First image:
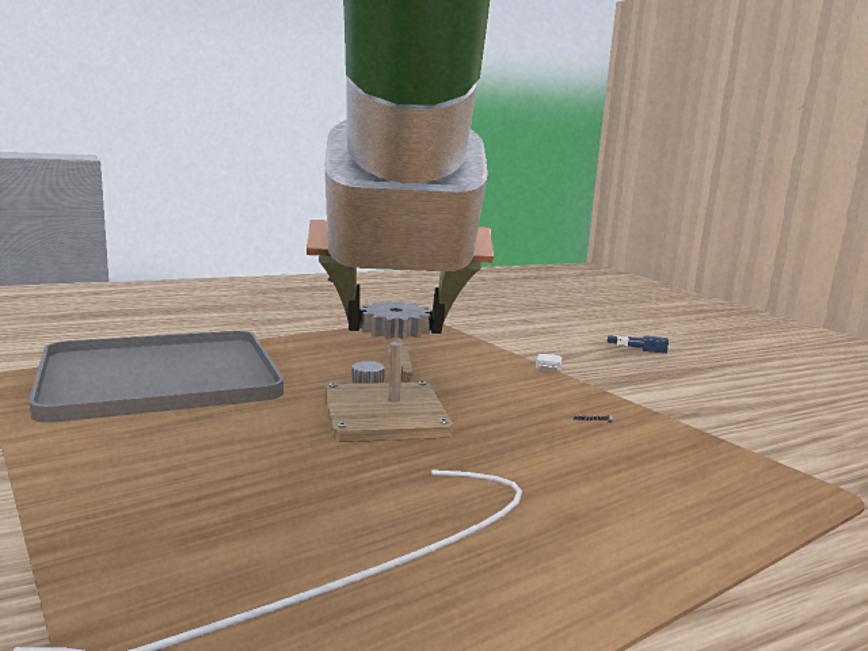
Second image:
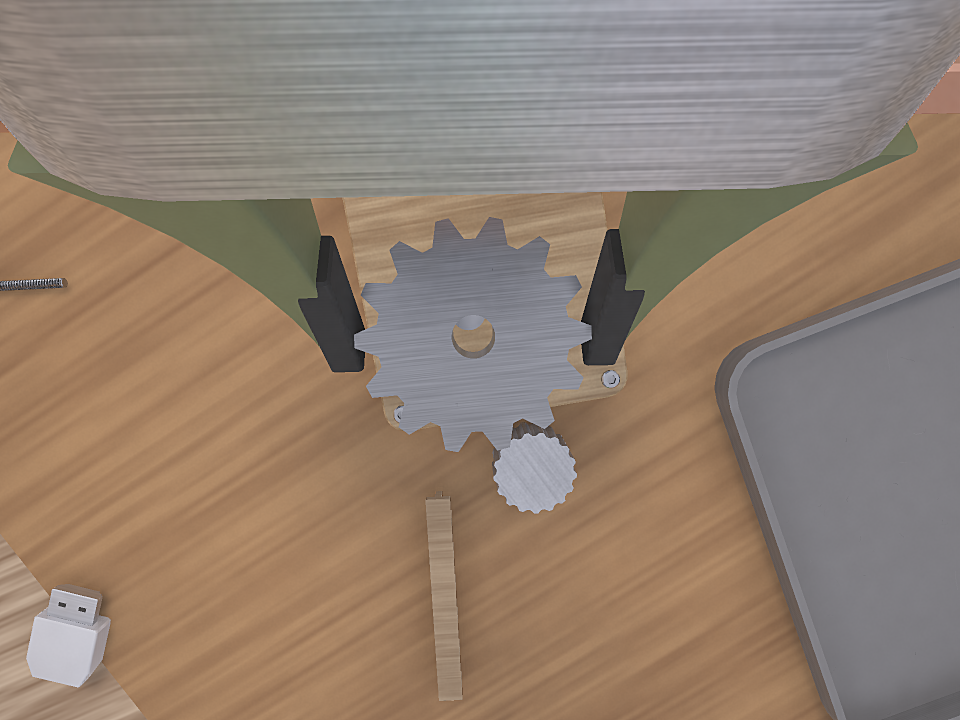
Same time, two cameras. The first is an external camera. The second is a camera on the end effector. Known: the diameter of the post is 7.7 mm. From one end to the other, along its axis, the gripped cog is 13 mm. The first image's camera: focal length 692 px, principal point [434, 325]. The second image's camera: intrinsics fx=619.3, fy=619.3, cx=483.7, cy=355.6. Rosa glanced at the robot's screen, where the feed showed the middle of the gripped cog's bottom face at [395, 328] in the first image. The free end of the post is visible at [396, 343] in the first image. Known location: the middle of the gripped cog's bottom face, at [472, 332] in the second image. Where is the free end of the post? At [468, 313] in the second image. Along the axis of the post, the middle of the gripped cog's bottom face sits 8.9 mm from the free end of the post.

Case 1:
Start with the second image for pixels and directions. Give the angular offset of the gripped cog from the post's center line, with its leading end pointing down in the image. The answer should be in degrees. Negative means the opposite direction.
1

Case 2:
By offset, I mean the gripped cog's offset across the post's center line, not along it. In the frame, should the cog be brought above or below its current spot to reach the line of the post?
Above

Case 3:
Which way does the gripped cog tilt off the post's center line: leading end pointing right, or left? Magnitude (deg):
0 degrees

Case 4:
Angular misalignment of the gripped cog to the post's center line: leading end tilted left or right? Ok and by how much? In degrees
0 degrees
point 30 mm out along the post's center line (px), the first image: [398, 298]
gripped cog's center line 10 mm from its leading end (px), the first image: [395, 313]
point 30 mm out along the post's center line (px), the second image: [467, 322]
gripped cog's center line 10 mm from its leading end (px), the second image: [473, 335]
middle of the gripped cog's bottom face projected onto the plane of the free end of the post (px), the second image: [472, 328]
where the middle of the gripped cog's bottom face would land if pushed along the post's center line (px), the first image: [394, 342]
